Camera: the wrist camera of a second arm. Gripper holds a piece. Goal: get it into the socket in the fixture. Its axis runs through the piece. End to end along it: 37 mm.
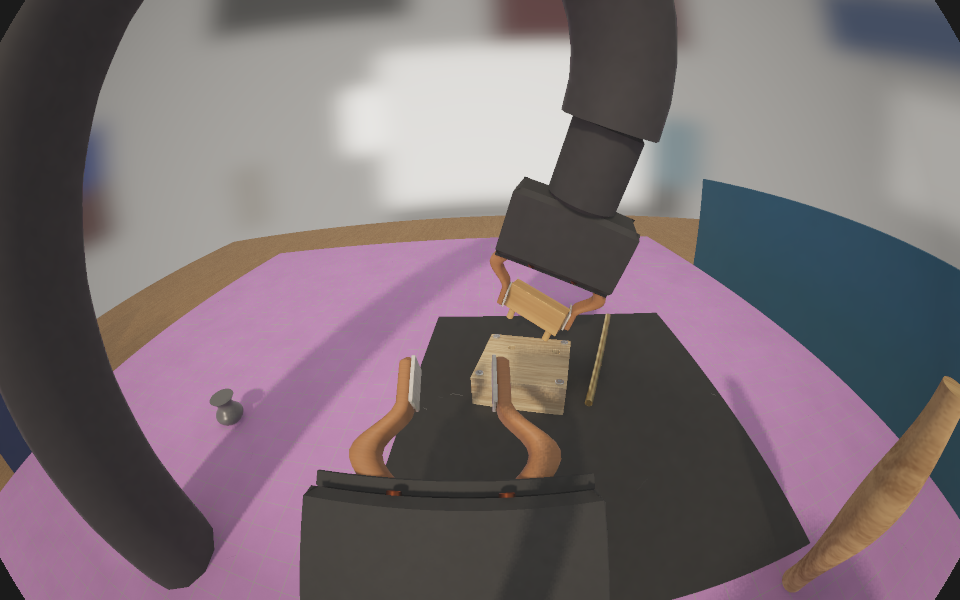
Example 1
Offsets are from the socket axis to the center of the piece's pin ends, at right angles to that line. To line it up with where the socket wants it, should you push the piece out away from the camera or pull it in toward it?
Pull in
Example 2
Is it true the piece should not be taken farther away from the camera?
Yes
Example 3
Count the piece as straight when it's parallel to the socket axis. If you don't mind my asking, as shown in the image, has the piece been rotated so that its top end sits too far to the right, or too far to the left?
Its top end sits 18.1° too far to the right.
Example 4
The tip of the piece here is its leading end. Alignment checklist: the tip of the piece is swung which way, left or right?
left
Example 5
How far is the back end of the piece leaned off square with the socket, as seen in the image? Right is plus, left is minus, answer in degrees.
18.1°
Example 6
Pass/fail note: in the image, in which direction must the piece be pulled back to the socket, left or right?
Right
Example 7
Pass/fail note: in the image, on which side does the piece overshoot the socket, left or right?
Left
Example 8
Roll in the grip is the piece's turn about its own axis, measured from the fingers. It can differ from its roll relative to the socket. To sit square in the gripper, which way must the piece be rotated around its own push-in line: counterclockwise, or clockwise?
It must be rotated counterclockwise, by 17.2 degrees.
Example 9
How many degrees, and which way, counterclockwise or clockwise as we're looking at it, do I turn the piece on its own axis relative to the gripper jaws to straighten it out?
17.2 degrees counterclockwise
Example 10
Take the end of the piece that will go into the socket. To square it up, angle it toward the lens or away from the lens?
Toward the lens
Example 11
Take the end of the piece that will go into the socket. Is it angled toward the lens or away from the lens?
Away from the lens
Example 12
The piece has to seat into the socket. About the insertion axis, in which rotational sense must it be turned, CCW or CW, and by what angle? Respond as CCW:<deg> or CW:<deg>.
CCW:17.2
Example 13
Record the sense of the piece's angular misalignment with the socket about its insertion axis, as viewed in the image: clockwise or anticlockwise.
clockwise
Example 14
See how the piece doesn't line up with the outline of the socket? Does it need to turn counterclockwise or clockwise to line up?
counterclockwise
